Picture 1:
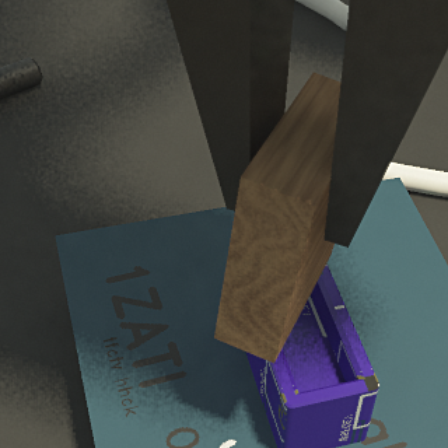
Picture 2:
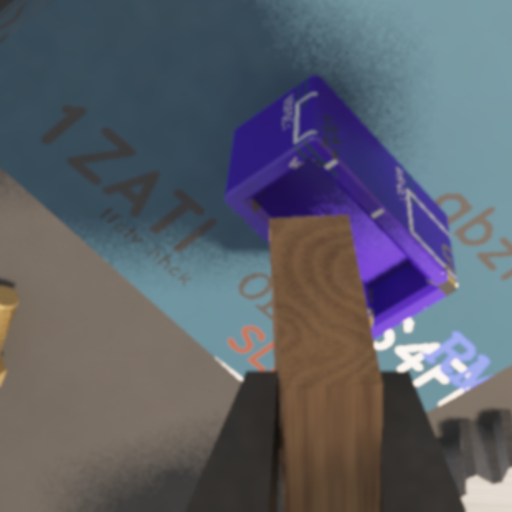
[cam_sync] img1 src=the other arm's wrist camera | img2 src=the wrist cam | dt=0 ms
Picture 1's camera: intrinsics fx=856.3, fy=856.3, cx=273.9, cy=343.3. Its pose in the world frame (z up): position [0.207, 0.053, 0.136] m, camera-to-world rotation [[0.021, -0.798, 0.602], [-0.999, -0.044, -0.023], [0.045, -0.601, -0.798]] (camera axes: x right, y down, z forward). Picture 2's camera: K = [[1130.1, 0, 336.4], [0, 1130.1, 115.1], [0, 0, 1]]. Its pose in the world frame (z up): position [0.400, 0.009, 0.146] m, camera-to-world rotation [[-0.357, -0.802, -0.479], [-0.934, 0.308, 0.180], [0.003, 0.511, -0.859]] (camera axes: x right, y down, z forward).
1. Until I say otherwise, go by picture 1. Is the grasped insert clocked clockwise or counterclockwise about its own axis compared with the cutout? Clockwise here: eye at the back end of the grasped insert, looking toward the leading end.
Clockwise
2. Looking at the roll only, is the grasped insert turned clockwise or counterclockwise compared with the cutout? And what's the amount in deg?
38 degrees clockwise
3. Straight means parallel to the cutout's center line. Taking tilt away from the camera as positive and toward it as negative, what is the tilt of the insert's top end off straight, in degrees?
+2°
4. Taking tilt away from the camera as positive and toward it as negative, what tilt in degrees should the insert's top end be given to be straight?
-2°
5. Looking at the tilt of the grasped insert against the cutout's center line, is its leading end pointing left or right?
Left
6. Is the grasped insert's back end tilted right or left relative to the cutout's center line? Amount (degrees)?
6 degrees right
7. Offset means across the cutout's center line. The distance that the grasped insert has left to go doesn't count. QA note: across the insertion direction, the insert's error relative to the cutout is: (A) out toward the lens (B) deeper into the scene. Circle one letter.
A
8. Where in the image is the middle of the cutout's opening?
(304, 320)
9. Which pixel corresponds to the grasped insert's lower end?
(275, 294)
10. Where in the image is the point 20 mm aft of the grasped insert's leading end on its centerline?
(296, 209)
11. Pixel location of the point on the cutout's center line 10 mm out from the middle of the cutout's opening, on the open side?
(308, 285)
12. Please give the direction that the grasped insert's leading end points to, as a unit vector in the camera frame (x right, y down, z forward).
[-0.16, 0.61, 0.77]
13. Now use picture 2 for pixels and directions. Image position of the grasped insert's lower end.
(310, 302)
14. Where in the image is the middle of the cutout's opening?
(344, 245)
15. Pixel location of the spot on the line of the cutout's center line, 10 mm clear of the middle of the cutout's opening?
(344, 289)
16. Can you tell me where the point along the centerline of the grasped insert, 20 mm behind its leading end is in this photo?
(322, 398)
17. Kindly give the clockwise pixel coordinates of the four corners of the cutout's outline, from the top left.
(251, 201), (311, 161), (432, 286), (373, 322)
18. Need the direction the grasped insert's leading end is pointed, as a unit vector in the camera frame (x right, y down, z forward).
[-0.10, -0.45, 0.89]
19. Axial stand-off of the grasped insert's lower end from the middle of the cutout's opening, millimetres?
9 mm
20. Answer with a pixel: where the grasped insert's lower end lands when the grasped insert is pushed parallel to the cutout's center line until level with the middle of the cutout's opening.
(311, 263)
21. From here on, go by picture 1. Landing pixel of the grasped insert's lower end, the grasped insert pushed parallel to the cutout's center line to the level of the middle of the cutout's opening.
(273, 325)
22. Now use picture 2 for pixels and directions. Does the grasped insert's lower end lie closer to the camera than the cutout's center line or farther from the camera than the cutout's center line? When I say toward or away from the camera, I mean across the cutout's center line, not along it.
Farther
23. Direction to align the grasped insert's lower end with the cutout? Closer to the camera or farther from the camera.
Closer
